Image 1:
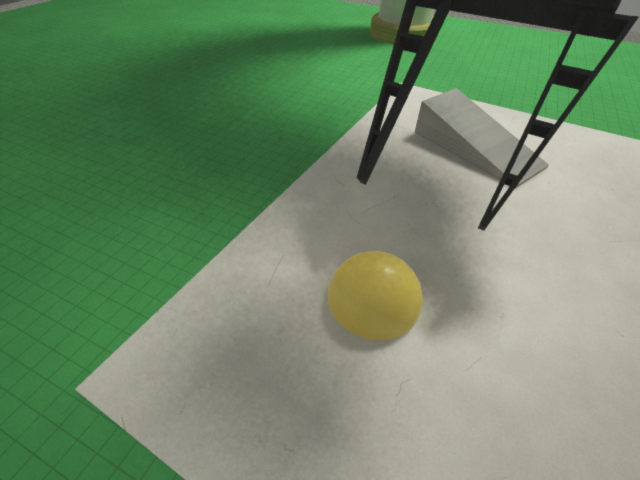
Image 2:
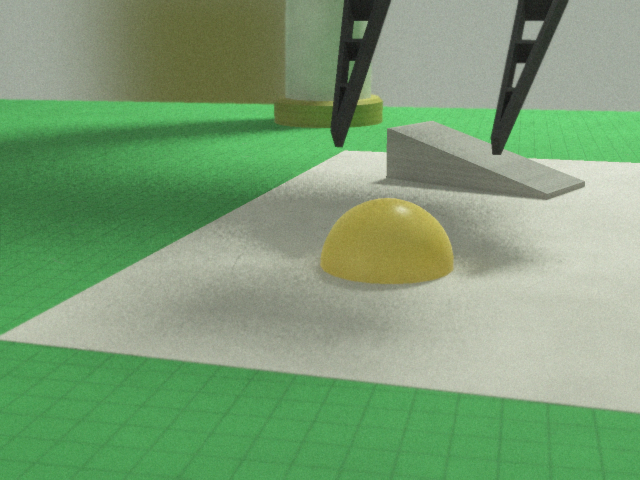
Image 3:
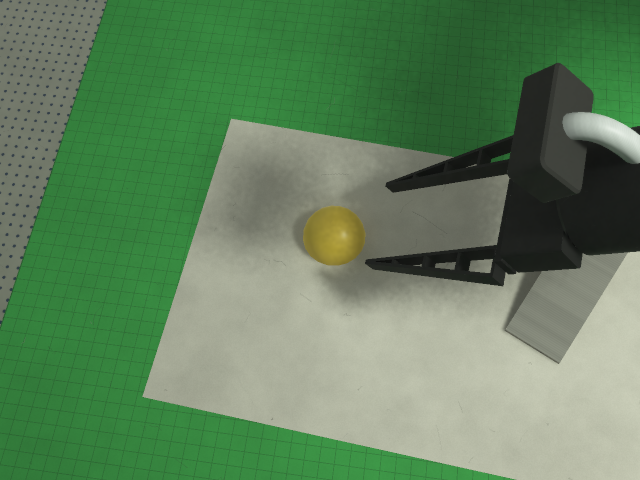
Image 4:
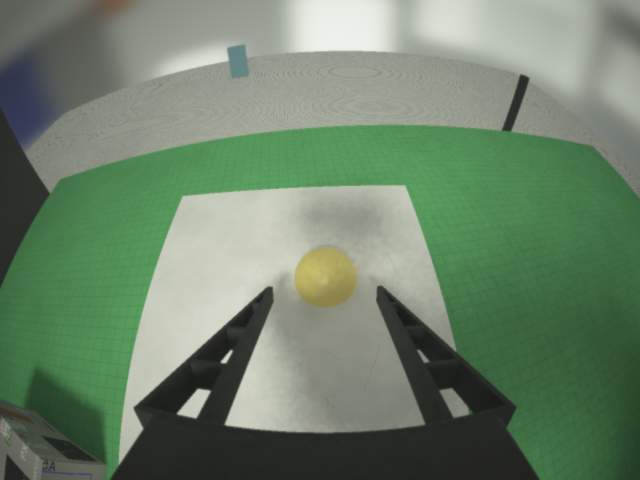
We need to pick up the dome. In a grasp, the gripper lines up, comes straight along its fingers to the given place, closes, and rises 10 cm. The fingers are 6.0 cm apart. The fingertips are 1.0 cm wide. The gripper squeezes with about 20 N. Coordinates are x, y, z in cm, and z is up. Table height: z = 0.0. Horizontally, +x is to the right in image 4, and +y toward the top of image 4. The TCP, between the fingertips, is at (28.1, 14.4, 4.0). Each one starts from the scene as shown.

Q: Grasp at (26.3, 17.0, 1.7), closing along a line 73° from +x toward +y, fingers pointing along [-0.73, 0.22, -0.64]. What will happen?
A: It slips out as the fingers close.

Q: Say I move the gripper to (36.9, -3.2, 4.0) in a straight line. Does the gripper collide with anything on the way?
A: No

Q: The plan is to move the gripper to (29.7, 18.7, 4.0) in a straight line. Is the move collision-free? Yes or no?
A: Yes
